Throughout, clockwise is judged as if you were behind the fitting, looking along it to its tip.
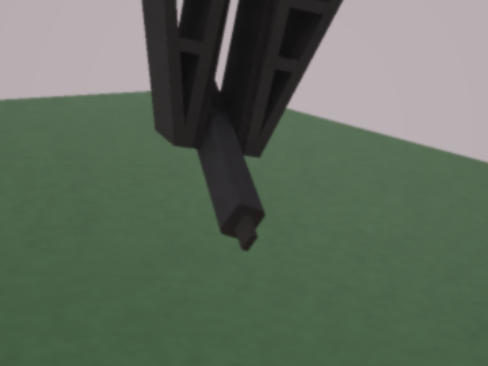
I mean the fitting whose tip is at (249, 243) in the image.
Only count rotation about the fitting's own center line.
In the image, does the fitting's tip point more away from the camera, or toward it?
Toward
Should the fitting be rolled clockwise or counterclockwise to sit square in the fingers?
Clockwise
